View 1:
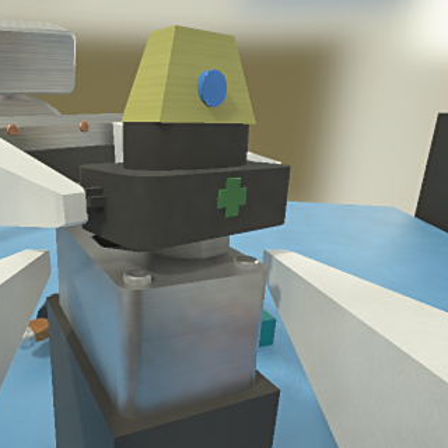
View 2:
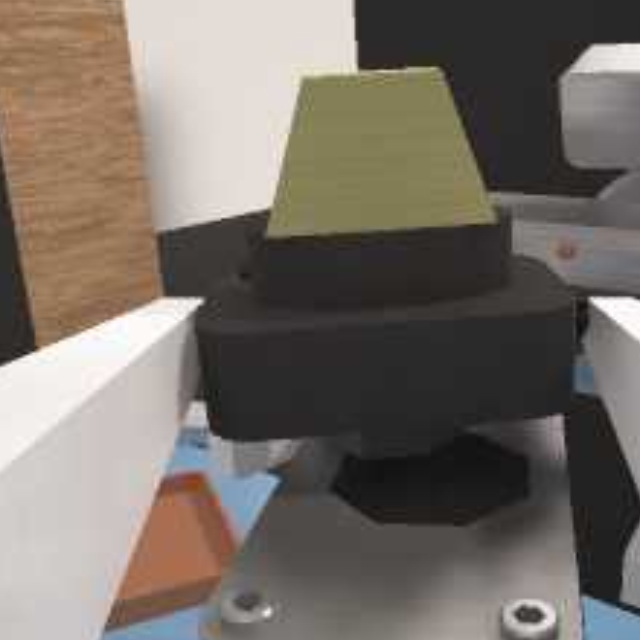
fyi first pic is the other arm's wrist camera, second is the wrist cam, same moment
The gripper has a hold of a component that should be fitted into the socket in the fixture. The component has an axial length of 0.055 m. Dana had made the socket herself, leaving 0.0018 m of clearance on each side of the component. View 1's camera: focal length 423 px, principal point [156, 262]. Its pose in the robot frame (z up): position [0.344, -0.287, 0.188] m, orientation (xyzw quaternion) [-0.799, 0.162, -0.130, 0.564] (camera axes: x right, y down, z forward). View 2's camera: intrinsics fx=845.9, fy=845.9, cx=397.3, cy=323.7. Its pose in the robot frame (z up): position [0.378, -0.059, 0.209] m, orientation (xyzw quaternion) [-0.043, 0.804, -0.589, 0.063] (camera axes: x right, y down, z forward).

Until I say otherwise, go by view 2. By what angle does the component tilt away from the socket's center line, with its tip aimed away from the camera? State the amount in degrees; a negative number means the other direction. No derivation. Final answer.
1.5
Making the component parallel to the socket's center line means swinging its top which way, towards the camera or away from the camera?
away
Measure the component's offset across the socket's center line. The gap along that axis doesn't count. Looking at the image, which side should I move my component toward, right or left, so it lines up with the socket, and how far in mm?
Right, 5.9 mm
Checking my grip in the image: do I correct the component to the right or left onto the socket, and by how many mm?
Right, 5.9 mm
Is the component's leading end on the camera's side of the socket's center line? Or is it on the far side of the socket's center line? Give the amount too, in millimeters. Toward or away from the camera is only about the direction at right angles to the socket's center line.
far side, 16.7 mm
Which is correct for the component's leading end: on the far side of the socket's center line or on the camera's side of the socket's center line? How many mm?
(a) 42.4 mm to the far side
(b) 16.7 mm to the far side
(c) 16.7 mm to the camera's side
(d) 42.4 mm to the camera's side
b
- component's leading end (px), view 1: [185, 246]
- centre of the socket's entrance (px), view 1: [139, 237]
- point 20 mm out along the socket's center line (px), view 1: [139, 173]
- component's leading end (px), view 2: [390, 423]
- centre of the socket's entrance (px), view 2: [431, 473]
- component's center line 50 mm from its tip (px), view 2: [372, 109]
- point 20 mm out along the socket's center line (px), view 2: [426, 342]
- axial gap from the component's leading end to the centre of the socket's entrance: 0.7 mm
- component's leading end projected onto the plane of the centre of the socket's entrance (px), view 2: [391, 427]
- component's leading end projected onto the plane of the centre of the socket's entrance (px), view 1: [185, 249]
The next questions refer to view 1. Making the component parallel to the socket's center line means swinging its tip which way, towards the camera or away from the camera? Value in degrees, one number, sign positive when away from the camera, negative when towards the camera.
1.3
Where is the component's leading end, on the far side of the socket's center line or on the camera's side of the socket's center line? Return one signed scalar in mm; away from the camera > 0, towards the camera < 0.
-10.6
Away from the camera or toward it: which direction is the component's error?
Toward the camera.
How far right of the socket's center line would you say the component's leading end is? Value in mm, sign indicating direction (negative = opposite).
14.2
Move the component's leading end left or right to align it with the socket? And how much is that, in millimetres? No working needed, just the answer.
left, 14.2 mm
